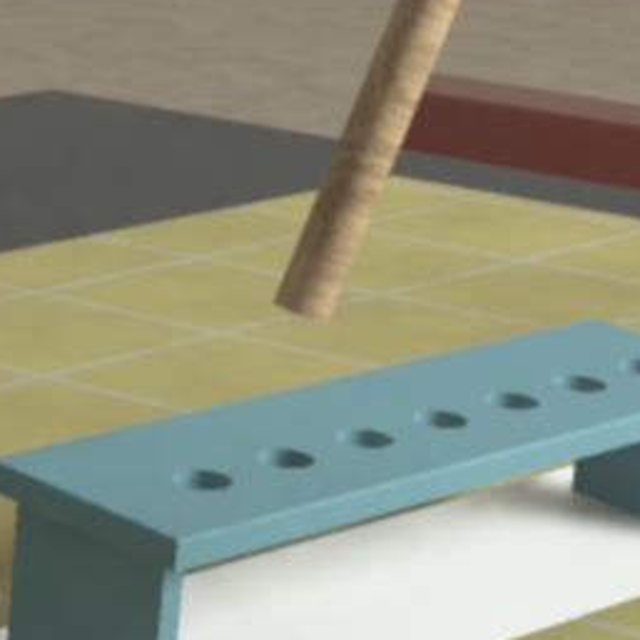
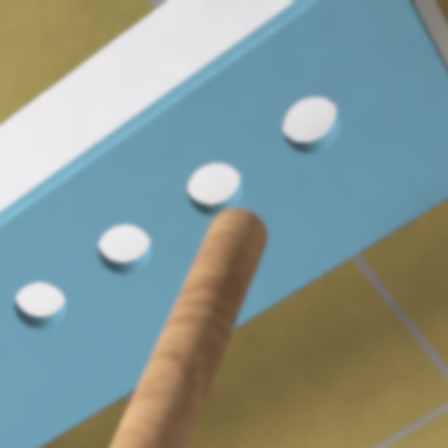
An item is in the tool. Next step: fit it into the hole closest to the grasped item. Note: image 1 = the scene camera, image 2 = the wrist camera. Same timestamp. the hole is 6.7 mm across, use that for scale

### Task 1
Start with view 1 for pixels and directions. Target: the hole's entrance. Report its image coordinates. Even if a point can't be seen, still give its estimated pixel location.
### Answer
(286, 458)
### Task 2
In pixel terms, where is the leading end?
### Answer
(300, 312)
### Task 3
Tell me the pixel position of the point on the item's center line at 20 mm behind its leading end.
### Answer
(367, 148)
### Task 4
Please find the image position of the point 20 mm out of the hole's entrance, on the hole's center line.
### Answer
(303, 292)
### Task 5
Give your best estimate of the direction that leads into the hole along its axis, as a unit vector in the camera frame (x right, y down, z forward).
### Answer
[-0.11, 0.95, 0.29]
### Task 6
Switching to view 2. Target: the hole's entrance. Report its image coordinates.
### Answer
(215, 190)
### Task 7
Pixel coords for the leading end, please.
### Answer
(239, 234)
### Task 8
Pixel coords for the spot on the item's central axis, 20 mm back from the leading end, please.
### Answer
(193, 341)
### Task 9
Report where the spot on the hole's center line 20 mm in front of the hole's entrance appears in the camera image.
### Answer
(230, 267)
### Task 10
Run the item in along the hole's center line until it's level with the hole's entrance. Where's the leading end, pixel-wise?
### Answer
(223, 165)
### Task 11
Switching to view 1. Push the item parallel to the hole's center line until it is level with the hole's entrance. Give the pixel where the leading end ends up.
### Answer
(284, 467)
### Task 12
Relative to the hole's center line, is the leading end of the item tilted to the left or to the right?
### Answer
left
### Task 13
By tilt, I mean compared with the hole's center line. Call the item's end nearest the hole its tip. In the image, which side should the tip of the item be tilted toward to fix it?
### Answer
Right
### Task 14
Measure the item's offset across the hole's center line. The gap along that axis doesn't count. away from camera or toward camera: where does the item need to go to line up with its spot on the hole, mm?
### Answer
away from camera, 3 mm
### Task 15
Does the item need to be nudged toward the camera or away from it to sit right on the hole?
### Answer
Away from it
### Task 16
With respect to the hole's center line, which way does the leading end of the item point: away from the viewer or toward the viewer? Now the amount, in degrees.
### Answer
10° toward
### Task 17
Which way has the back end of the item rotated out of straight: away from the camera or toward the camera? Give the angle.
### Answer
Away from the camera, 10°
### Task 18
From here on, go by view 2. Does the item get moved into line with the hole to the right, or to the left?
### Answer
left
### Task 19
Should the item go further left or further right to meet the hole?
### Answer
left
